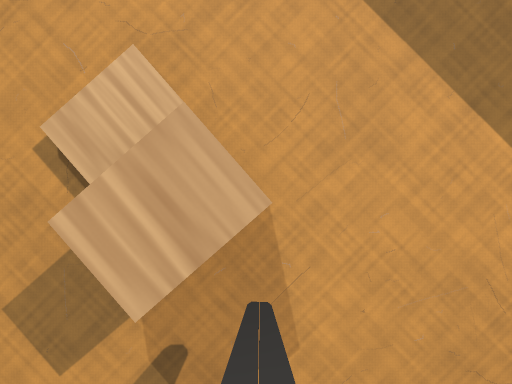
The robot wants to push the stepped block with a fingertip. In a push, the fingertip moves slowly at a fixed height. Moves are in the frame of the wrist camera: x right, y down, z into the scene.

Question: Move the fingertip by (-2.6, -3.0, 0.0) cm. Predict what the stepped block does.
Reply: It slides along with almost no turn.

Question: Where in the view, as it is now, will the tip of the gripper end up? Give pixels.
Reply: (180, 217)
